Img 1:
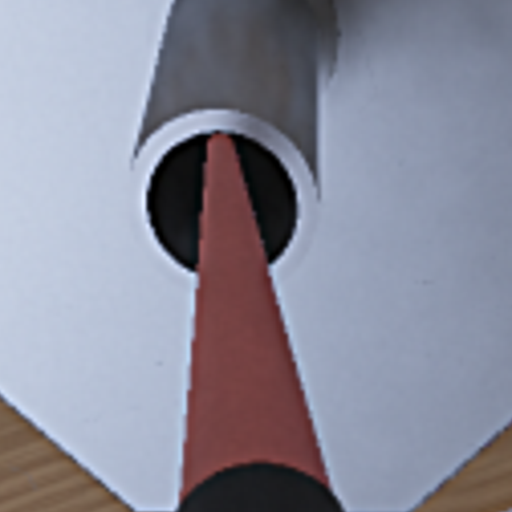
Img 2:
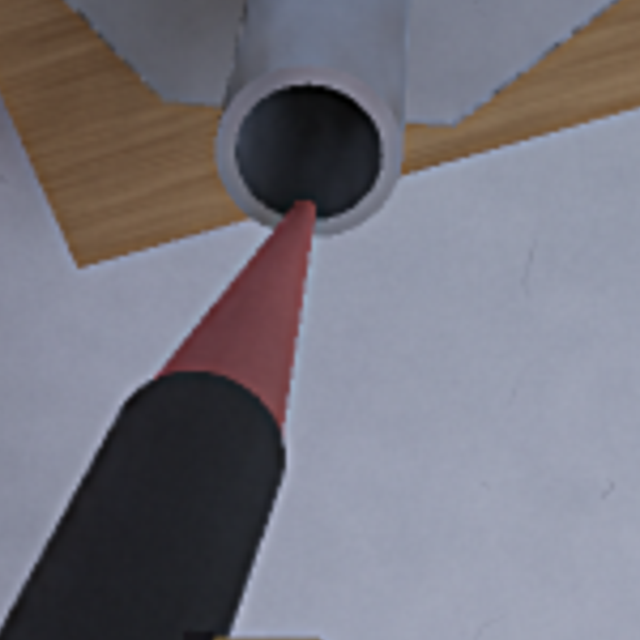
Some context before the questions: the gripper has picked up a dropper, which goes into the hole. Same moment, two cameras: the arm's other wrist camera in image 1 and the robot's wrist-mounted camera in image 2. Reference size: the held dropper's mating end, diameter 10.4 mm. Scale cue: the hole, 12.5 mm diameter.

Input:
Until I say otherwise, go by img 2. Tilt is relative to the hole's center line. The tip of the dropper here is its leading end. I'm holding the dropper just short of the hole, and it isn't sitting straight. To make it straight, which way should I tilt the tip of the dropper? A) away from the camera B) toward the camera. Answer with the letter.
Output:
B
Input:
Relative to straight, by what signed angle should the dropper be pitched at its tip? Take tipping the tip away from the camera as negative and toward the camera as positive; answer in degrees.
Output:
+9°
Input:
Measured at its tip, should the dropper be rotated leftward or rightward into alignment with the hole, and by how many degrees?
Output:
Leftward, 5°
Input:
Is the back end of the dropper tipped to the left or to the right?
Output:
left
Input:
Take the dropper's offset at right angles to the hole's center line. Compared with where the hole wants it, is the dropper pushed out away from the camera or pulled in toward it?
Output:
Pushed out
